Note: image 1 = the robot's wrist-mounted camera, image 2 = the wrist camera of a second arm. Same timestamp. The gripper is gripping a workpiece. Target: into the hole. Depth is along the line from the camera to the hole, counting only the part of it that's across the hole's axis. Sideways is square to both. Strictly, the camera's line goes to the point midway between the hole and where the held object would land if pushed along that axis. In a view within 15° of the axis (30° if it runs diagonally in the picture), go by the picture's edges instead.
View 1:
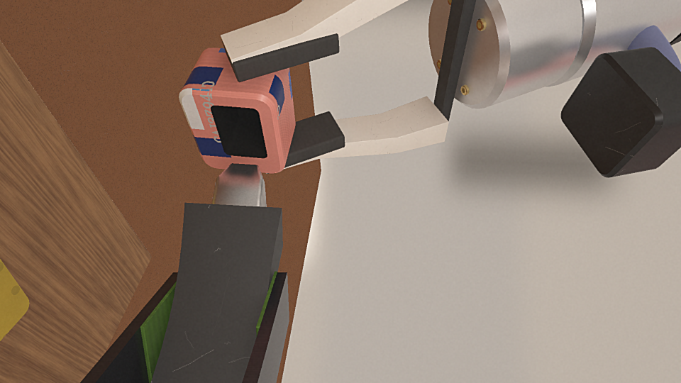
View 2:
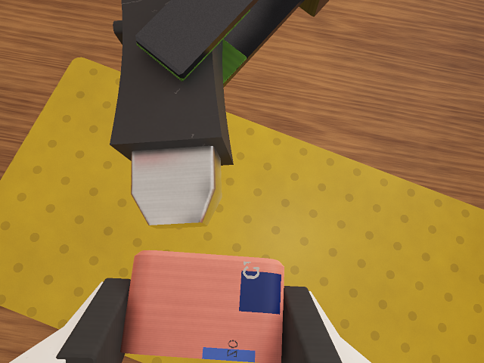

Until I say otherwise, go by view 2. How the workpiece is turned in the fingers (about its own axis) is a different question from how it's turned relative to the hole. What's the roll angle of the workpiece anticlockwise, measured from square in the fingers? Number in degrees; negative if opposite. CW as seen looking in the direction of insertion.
-6
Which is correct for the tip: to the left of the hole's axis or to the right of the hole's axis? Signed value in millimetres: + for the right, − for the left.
-13.5
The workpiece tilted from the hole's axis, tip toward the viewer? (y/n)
no
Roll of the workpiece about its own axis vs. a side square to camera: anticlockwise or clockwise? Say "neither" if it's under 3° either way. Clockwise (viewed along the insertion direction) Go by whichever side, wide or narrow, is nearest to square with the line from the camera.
clockwise
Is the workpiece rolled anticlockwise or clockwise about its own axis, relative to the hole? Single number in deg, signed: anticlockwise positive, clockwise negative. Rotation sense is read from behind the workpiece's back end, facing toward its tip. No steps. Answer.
-6
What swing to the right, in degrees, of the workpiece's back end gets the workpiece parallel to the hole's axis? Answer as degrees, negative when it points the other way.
7
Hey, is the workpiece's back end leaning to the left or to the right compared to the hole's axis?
left
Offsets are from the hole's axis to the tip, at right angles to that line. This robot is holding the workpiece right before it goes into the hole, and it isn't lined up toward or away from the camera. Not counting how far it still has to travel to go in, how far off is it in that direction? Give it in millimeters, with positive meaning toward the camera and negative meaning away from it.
+1.2 mm
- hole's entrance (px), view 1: (240, 133)
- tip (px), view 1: (246, 175)
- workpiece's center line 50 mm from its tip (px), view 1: (228, 301)
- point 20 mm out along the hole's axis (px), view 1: (225, 172)
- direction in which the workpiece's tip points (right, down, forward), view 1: [0.00, -0.85, 0.52]
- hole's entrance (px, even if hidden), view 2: (219, 262)
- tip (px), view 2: (178, 225)
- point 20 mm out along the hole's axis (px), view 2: (224, 199)
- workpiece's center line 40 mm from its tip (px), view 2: (177, 104)
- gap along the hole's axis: 9.8 mm
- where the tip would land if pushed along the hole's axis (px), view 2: (175, 257)
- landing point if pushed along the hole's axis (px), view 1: (252, 157)
